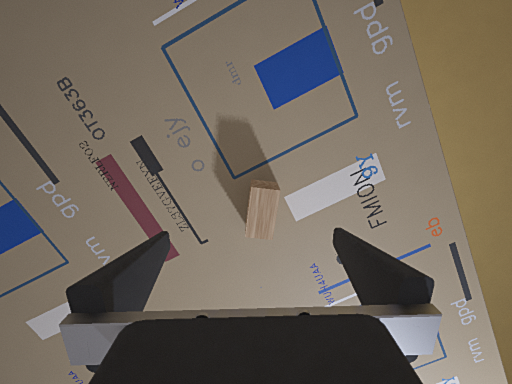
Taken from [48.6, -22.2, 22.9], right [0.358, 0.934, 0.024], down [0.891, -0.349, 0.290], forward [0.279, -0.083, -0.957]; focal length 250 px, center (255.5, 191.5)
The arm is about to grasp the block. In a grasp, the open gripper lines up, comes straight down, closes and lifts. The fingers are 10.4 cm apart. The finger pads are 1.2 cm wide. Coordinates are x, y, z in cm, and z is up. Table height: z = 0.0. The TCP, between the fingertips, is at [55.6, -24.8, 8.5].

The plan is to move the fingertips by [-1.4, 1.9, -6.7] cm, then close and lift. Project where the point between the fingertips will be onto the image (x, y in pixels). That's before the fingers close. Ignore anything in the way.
[265, 181]

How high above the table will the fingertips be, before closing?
1.8 cm

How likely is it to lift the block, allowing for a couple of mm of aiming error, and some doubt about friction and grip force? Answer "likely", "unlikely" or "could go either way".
could go either way

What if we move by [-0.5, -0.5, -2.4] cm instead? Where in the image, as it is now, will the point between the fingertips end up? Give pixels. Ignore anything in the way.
[242, 218]

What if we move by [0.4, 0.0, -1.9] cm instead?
[253, 230]

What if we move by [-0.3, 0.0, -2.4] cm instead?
[250, 219]

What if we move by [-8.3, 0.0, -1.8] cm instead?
[202, 110]
